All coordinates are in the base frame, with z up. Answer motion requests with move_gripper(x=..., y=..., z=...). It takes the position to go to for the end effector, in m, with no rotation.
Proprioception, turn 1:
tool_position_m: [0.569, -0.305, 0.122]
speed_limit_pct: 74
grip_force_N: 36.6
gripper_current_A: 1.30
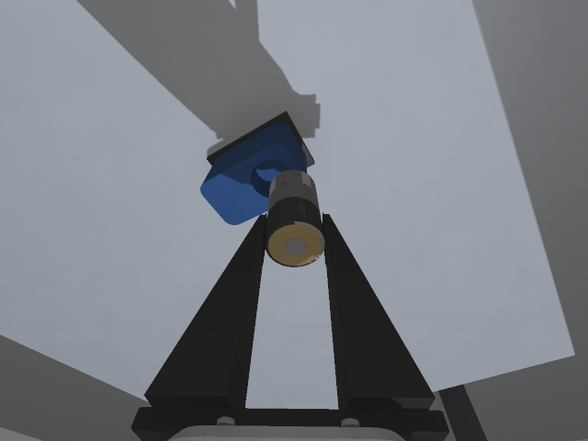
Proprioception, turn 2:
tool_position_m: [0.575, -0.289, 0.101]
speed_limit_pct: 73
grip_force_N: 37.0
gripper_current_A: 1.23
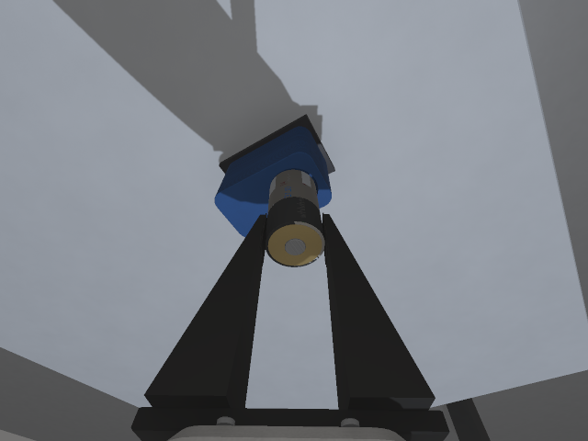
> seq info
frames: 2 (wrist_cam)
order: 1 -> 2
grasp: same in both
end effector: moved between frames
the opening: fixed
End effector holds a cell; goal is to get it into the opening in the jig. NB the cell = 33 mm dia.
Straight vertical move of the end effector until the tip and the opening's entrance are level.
move_gripper(x=0.575, y=-0.289, z=0.099)
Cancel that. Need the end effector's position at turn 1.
[0.569, -0.305, 0.122]
